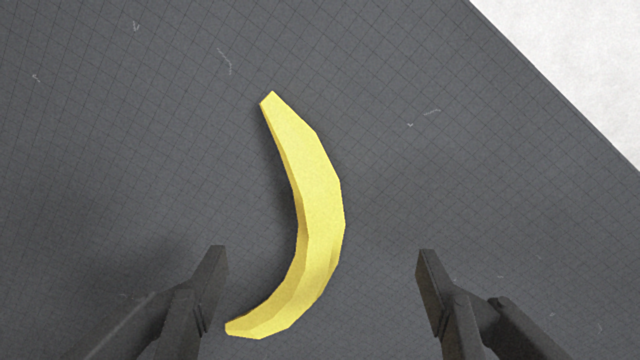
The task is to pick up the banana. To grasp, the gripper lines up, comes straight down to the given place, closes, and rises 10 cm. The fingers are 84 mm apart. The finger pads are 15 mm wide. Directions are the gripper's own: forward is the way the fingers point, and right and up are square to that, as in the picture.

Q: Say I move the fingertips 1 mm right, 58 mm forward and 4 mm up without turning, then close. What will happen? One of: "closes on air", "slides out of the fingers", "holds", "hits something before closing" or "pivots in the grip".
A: holds

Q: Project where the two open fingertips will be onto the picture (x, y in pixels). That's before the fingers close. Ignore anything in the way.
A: (253, 185) and (395, 187)
